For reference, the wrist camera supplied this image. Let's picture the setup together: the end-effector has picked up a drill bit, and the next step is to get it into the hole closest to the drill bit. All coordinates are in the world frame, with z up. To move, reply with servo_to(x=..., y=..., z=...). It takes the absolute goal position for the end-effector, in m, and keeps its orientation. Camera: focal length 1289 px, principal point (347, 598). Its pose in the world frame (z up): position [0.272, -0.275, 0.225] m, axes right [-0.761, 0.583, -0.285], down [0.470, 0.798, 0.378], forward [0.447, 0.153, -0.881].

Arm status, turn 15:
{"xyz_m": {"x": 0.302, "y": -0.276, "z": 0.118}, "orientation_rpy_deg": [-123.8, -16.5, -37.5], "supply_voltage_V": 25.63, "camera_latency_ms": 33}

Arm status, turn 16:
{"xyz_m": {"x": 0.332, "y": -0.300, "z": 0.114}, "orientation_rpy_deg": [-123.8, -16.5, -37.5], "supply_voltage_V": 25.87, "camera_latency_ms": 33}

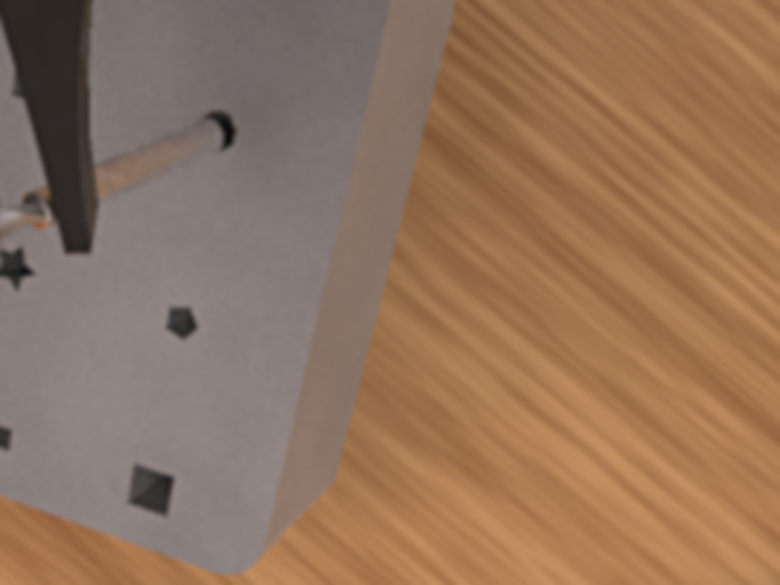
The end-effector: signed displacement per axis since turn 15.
{"x": 0.030, "y": -0.024, "z": -0.004}
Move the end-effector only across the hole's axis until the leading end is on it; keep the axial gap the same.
servo_to(x=0.332, y=-0.300, z=0.114)
